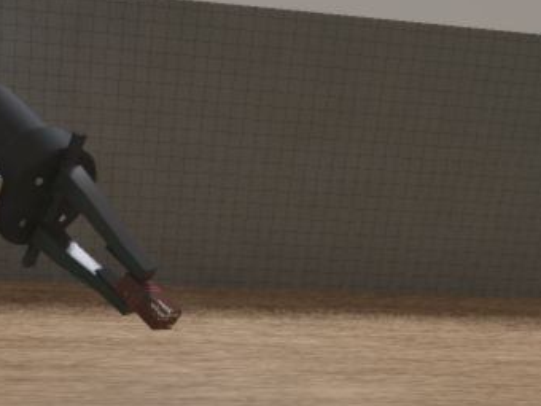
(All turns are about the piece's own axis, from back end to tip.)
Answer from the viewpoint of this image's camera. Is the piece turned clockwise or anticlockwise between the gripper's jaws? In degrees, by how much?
clockwise, 12°
